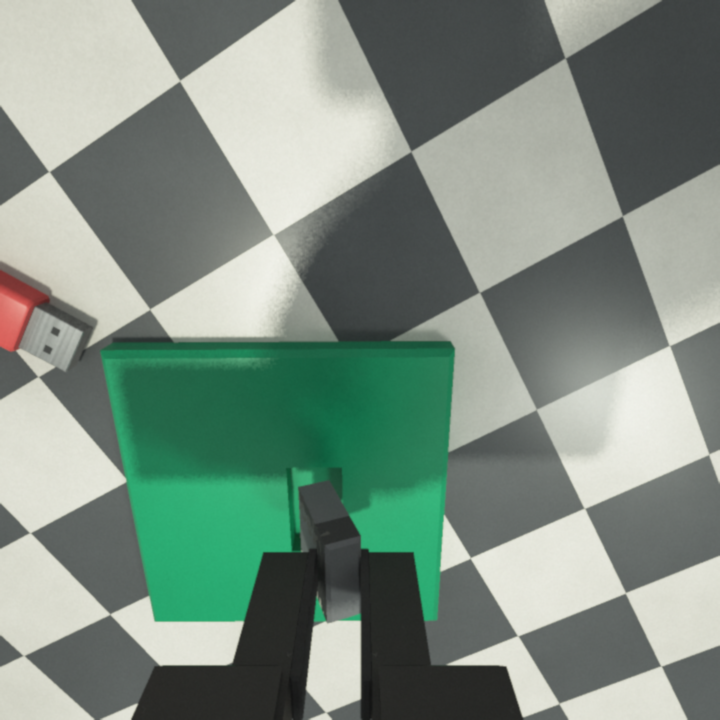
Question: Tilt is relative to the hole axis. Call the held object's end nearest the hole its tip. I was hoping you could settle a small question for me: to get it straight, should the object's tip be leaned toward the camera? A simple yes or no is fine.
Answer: Yes

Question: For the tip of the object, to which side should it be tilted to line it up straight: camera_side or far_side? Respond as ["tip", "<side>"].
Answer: ["tip", "camera_side"]

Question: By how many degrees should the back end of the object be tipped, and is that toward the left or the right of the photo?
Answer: 21°, toward the left.

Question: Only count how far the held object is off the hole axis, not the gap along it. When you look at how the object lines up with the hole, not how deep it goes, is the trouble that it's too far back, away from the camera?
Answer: No
